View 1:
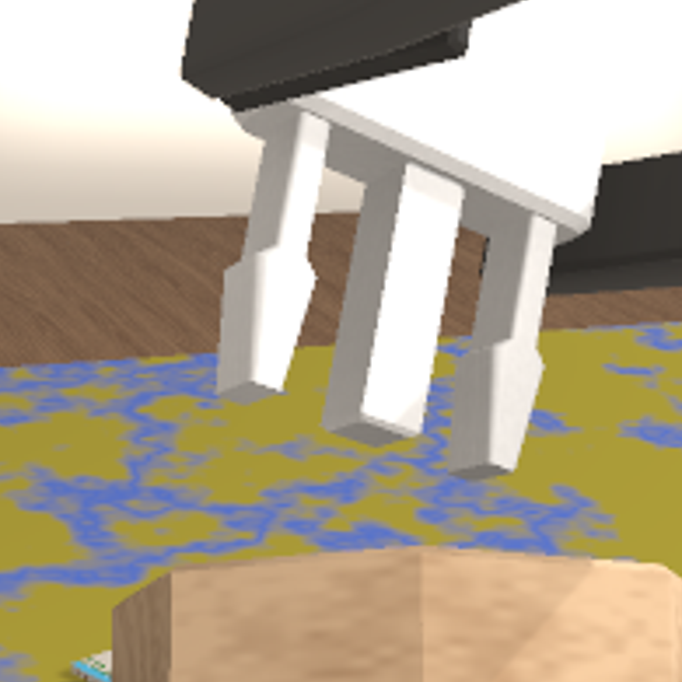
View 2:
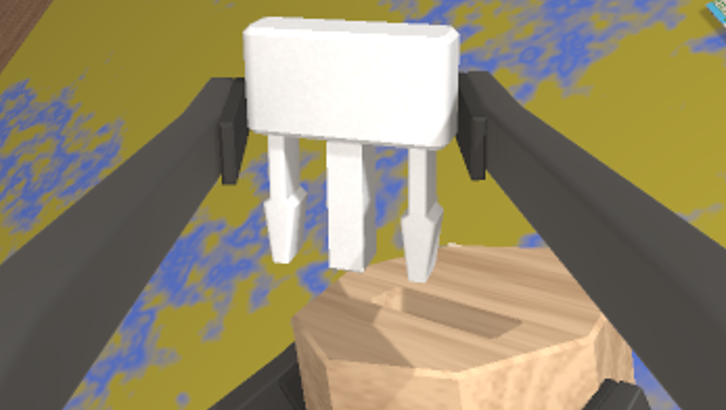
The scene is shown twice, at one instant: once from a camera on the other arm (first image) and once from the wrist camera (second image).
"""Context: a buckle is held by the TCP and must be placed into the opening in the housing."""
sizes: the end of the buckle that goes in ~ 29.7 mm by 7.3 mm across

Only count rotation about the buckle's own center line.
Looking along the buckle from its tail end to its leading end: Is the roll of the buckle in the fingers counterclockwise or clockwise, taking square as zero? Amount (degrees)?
clockwise, 19 deg
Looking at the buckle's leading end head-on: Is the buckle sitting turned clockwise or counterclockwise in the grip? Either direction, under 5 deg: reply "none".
counterclockwise
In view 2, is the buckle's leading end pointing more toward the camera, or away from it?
away
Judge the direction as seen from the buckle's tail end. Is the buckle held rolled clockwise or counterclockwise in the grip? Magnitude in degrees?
clockwise, 19 deg
